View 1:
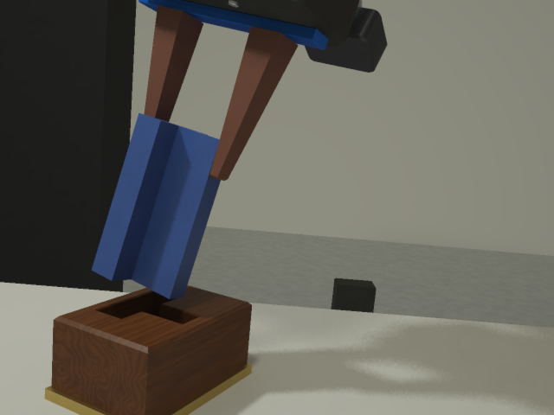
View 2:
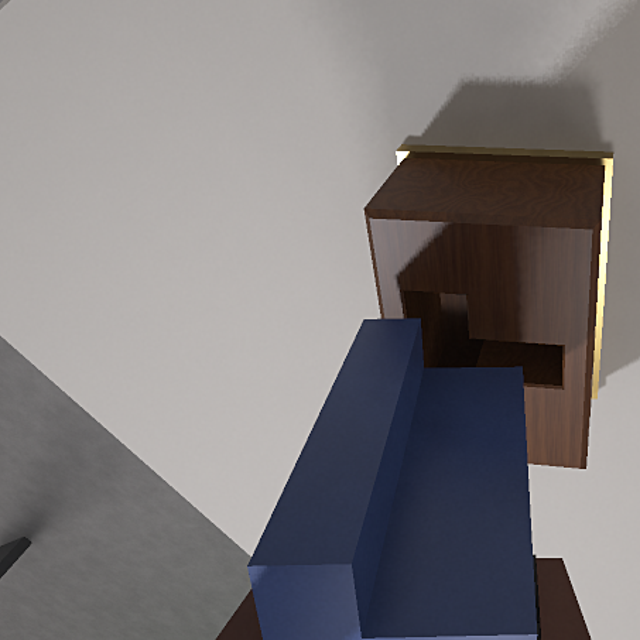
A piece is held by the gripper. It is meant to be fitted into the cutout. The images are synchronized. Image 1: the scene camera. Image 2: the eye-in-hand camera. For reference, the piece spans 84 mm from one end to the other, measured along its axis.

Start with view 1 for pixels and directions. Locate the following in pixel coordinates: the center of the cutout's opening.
(157, 309)

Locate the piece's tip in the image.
(146, 283)

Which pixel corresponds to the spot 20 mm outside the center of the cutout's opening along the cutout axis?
(159, 272)

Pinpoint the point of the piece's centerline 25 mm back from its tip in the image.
(160, 238)

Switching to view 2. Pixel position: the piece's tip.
(447, 387)

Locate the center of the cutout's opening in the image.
(485, 361)

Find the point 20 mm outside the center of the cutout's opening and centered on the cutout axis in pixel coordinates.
(471, 409)

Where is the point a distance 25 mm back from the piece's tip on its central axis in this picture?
(438, 440)

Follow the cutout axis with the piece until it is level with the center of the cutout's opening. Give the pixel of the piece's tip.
(456, 359)

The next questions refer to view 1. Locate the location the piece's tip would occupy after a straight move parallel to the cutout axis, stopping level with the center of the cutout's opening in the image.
(145, 305)

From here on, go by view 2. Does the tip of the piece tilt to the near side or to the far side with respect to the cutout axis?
Far side

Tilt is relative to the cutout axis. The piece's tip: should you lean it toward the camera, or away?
toward

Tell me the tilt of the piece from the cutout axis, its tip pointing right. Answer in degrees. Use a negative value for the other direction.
-6

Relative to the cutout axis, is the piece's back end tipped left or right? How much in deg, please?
6° right

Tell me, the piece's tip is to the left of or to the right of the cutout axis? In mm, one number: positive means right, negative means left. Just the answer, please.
-8.1

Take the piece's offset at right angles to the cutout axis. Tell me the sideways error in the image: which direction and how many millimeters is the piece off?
Left, 8.1 mm

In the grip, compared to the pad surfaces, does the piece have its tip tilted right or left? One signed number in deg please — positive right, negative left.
0

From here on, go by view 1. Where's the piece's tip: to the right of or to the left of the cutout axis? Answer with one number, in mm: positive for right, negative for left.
-6.3

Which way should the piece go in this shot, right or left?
It should go right.
